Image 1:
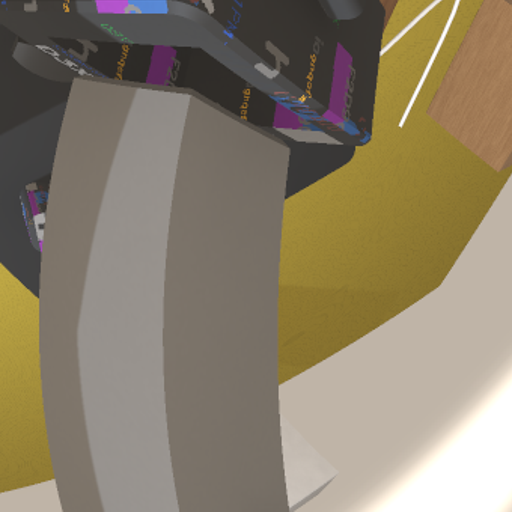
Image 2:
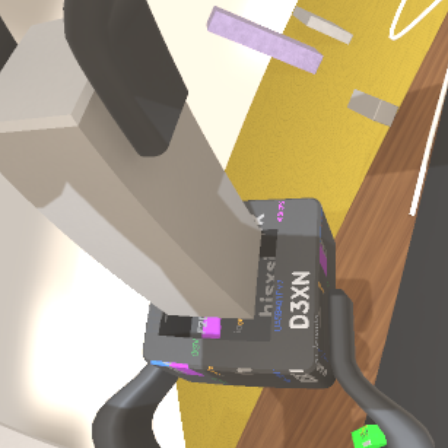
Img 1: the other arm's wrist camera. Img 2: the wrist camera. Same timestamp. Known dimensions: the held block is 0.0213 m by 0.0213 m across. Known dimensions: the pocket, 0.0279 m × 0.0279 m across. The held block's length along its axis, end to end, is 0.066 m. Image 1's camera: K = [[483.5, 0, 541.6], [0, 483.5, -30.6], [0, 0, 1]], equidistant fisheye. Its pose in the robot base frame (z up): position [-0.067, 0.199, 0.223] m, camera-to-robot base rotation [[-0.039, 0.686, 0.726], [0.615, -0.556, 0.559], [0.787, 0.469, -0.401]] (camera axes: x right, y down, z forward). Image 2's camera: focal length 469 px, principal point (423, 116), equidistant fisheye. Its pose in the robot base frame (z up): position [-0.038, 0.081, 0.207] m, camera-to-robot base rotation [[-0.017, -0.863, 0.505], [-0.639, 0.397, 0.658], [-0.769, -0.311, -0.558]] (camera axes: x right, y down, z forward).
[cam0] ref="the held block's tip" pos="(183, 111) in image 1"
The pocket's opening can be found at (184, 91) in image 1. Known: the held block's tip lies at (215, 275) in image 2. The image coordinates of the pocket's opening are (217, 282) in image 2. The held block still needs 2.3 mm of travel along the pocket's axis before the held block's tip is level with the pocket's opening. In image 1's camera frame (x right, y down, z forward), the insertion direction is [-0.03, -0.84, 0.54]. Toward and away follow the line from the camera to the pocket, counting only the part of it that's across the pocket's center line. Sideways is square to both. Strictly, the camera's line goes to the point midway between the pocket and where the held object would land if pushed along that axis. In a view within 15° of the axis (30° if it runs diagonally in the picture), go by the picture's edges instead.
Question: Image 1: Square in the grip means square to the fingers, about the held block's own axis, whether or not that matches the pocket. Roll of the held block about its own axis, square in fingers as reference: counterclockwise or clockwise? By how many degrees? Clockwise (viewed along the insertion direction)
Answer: counterclockwise, 3°
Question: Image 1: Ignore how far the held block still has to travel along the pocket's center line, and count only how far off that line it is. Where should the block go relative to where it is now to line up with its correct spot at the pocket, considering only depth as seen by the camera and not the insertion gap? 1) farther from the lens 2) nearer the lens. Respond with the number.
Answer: 2
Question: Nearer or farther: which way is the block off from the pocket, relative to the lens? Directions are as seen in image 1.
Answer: Farther
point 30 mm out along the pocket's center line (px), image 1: (156, 332)
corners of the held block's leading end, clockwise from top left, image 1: (84, 74), (191, 88), (282, 139), (177, 125)
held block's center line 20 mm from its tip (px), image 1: (160, 269)
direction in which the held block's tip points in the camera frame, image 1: [-0.03, -0.84, 0.54]
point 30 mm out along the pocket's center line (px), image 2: (158, 219)
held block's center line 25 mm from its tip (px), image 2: (167, 223)
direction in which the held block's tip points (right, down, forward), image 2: [0.01, 0.65, 0.76]
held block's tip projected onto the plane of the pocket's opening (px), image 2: (219, 278)
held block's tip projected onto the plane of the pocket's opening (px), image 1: (186, 93)
